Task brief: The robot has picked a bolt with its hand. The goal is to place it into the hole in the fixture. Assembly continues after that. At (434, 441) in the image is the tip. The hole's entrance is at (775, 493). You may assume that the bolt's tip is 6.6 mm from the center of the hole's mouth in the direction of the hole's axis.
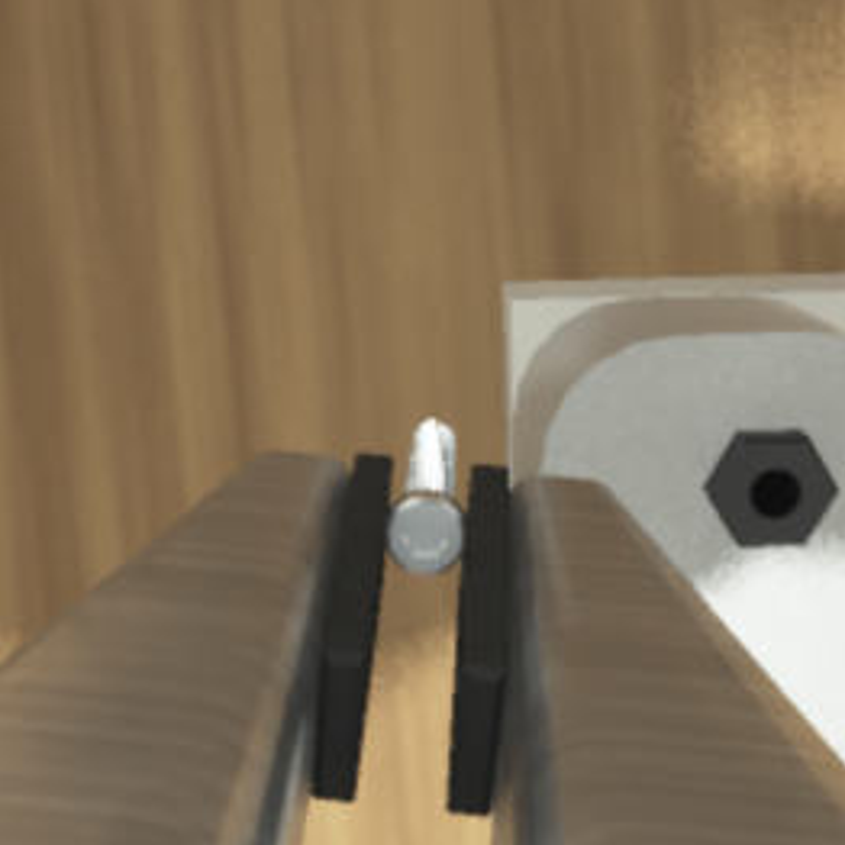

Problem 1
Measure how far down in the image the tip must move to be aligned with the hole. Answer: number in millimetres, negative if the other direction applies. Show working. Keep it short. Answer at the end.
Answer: Tip at (434, 441), hole at (775, 493)
Gap along the axis ≈ 6.6 mm
Pushed straight in, it lands at (428, 421)
Its miss has a component of 73.4 px up in the image
Scale that way ≈ 13.21 px/mm
Offset = 73.4 / 13.21 = 5.6 mm
Answer: 5.6
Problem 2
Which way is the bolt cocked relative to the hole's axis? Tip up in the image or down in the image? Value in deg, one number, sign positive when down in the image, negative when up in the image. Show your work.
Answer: Tip at (434, 441)
20 mm back along its center line: (427, 512)
If it were straight, that would be at (457, 516)
The difference has a component of 3.4 px up in the image
At about 16.34 px/mm, that's 3.4 / 16.34 = 0.2 mm
Its tail end leans asin(0.2 / 20) = 1° that way, so its tip points down in the image
Answer: 1
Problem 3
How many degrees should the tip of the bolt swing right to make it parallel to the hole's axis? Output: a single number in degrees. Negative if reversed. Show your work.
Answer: Tip at (434, 441)
20 mm back along its center line: (427, 512)
If it were straight, that would be at (457, 516)
The difference has a component of 29.9 px left
At about 16.9 px/mm, that's 29.9 / 16.9 = 1.8 mm
Its tail end leans asin(1.8 / 20) = 5° that way, so its tip points right
Answer: -5
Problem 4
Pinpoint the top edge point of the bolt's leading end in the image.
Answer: (434, 420)
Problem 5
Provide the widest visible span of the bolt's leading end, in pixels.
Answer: 41
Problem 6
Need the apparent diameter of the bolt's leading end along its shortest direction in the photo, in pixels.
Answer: 40
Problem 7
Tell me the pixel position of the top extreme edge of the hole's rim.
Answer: (777, 468)
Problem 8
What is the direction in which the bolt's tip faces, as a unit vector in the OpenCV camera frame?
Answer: [0.08, -0.22, 0.97]
